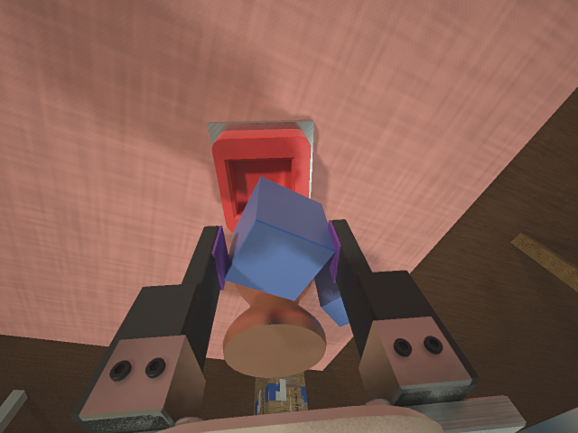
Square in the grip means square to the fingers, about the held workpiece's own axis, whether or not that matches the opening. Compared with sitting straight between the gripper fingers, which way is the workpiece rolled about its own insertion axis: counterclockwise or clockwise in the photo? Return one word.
clockwise
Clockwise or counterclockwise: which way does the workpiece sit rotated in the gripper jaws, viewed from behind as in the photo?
Clockwise
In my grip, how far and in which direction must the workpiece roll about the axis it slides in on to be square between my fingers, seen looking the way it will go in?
28.5° counterclockwise
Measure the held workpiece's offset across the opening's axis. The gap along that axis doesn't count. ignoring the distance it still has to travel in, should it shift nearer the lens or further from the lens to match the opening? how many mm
nearer the lens, 6.0 mm
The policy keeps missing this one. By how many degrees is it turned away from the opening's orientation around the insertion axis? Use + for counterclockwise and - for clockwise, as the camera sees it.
-28.5°
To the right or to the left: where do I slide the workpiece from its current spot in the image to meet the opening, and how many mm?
To the left, 9.1 mm
